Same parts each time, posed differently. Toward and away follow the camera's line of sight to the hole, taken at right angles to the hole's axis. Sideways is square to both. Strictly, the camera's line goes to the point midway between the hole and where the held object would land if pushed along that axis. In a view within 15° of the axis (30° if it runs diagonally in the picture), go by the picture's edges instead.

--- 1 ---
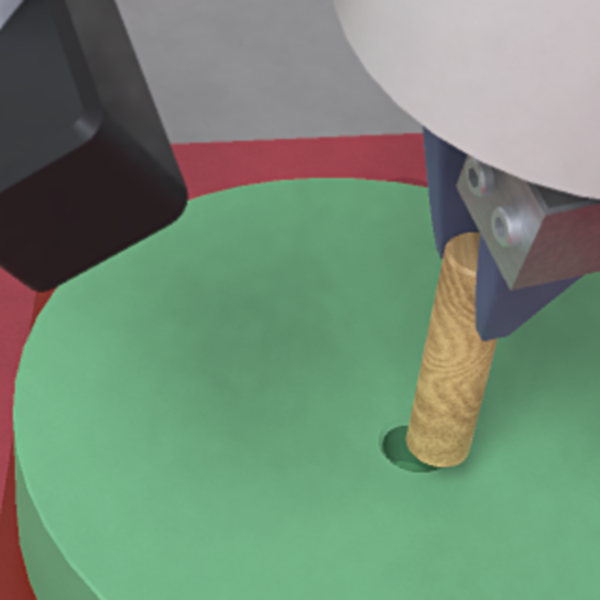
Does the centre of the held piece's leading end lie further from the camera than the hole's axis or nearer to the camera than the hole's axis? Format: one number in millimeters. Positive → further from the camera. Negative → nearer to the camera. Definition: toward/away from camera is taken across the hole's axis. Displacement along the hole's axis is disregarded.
-5.3

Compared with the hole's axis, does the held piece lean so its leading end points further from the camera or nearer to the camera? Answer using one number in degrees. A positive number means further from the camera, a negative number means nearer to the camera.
+0.4

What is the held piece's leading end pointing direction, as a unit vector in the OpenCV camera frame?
[0.03, 0.77, 0.64]

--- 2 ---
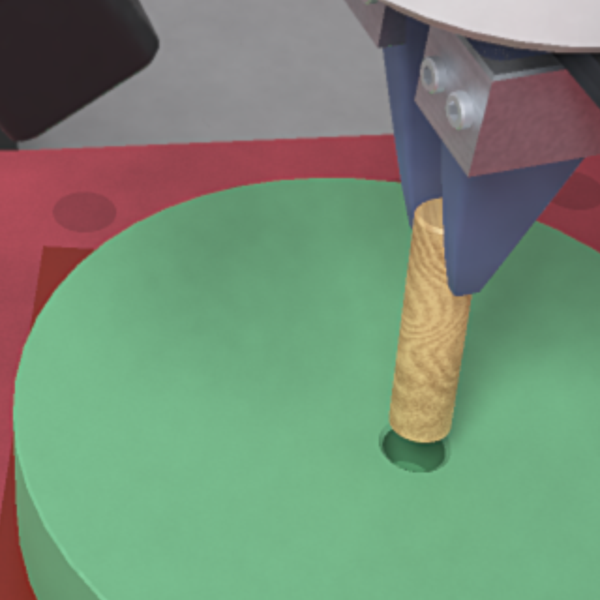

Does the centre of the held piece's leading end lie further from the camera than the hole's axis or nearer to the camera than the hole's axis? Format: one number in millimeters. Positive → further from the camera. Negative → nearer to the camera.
+0.1

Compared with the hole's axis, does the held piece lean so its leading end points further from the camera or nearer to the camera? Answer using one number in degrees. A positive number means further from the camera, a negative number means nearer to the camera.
-5.7

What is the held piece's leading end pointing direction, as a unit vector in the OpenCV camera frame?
[0.04, 0.84, 0.54]
